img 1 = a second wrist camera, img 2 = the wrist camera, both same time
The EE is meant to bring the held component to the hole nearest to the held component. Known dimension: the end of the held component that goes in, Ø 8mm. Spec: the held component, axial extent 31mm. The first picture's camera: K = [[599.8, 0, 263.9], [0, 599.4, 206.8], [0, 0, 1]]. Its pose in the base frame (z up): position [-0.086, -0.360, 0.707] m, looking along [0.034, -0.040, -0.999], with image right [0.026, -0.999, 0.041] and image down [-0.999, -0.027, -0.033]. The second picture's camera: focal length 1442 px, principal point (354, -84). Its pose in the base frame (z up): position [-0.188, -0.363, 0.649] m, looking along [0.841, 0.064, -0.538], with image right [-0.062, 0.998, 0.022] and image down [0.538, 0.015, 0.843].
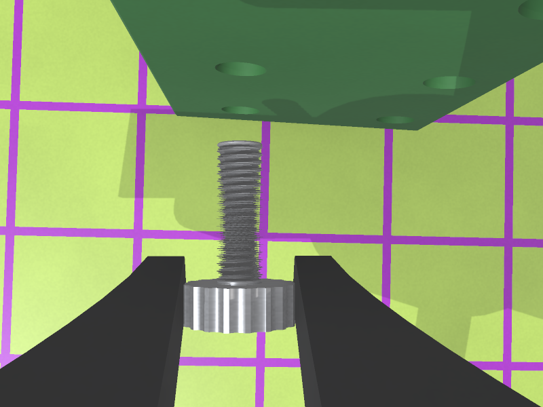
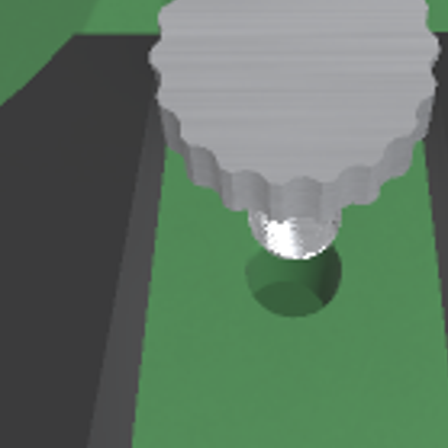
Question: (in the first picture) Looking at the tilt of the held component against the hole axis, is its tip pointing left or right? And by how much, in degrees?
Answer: 3° left
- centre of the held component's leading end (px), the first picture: (239, 143)
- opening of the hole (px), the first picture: (240, 69)
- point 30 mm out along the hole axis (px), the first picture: (230, 245)
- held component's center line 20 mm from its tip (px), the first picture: (239, 260)
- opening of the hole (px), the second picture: (293, 270)
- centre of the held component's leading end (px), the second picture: (295, 216)
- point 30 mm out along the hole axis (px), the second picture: (315, 137)
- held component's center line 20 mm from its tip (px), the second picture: (295, 116)
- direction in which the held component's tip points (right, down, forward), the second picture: [-0.03, 0.54, 0.84]
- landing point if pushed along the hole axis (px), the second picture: (287, 265)
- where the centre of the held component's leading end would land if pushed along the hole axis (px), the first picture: (243, 70)
